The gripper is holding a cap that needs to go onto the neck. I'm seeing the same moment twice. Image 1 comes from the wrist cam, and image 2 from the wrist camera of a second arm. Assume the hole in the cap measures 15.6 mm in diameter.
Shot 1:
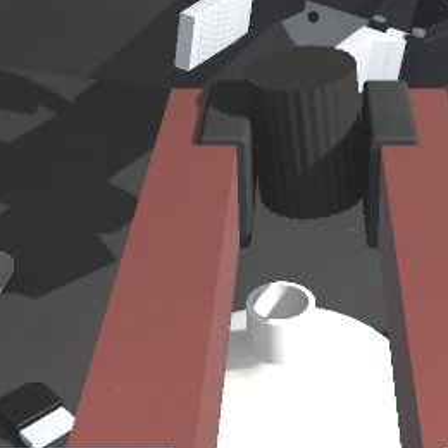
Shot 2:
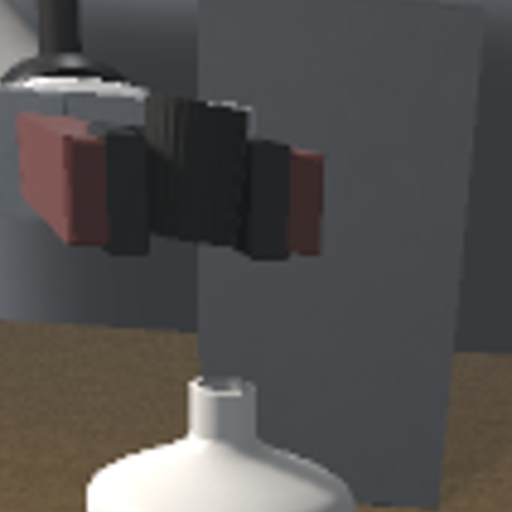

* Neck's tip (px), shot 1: [280, 301]
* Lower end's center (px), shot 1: [313, 190]
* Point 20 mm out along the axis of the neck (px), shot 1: [279, 220]
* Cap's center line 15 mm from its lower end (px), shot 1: [305, 120]
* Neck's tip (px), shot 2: [223, 385]
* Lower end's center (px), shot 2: [186, 236]
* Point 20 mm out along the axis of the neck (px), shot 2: [224, 290]
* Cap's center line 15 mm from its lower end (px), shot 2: [193, 159]
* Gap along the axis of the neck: 30.0 mm
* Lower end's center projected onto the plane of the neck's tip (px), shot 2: [188, 379]
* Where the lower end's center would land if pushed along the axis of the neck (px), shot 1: [313, 317]
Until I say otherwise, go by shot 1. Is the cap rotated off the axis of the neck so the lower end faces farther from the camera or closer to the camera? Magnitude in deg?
1 degree closer
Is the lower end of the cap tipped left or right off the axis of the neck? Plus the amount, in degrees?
6 degrees right
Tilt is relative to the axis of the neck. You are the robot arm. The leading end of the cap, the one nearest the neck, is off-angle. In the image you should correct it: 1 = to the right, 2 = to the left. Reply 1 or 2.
2
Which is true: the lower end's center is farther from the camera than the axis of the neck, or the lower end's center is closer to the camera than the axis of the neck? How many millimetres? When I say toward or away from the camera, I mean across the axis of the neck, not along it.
5.4 mm closer
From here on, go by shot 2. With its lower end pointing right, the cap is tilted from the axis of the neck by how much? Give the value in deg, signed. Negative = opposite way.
-6
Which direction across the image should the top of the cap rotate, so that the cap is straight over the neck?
Left
